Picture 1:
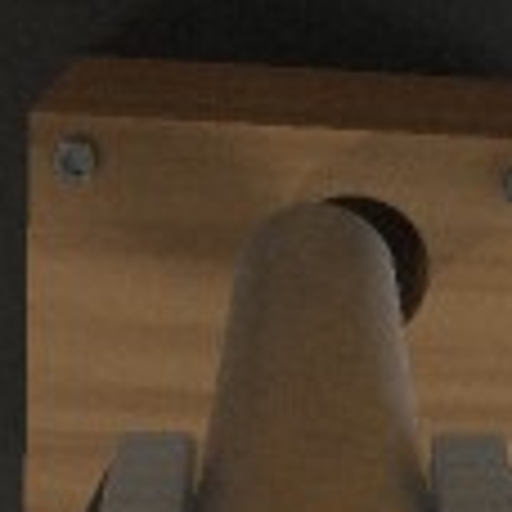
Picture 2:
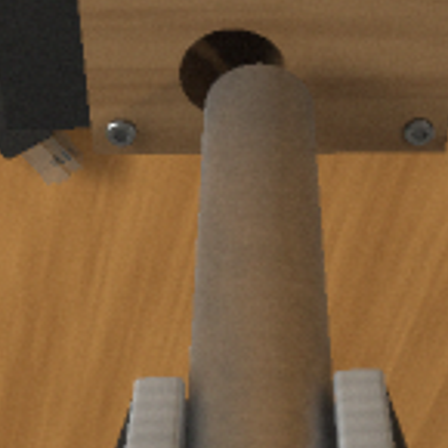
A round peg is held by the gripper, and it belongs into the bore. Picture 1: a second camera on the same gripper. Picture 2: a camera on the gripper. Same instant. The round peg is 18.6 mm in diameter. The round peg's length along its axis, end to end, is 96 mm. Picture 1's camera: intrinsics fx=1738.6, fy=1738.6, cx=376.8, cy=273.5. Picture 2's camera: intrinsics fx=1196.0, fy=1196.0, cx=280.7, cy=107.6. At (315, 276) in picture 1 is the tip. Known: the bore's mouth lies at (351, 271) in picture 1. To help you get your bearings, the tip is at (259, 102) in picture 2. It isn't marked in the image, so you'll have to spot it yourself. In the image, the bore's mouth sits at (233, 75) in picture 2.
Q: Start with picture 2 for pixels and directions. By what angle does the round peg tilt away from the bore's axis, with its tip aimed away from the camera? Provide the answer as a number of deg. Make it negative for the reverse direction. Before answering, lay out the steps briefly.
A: If it were straight, the round peg would be seen about 35° from end-on
It's seen about 35° from end-on
Its tail end leans 35 - 35 = 0°
So: 0
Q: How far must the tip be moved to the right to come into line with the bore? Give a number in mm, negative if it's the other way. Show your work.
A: Tip at (259, 102), bore at (233, 75)
Gap along the axis ≈ 6.9 mm
Pushed straight in, it lands at (258, 80)
Its miss has a component of 25.3 px to the right
Scale that way ≈ 5.66 px/mm
Offset = 25.3 / 5.66 = 4.5 mm
So: -4.5
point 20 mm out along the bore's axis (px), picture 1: (354, 320)
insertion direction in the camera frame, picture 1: [-0.03, -0.27, 0.96]
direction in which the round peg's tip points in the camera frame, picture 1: [-0.03, -0.27, 0.96]
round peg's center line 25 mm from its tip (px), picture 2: (259, 195)
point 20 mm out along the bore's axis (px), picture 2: (231, 143)
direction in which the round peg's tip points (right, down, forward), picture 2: [-0.02, -0.58, 0.82]
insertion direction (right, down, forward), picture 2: [-0.02, -0.58, 0.82]
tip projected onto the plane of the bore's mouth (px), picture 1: (315, 260)
